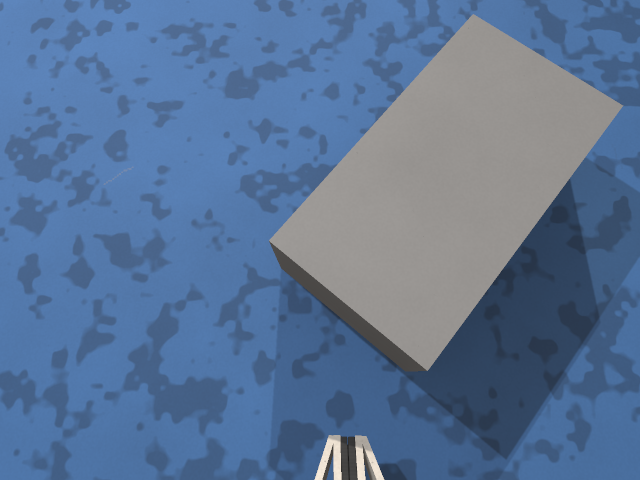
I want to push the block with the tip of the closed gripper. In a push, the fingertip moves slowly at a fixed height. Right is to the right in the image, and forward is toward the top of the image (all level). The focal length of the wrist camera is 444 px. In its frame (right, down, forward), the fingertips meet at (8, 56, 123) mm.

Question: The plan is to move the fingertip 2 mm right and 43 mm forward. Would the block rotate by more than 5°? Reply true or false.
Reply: true
